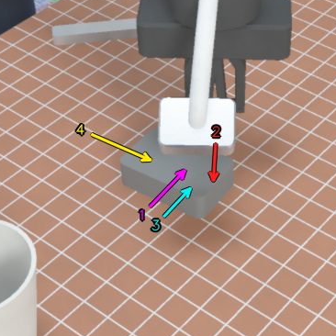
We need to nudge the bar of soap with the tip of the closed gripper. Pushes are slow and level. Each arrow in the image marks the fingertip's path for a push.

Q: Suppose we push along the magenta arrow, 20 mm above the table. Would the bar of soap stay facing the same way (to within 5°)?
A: No.
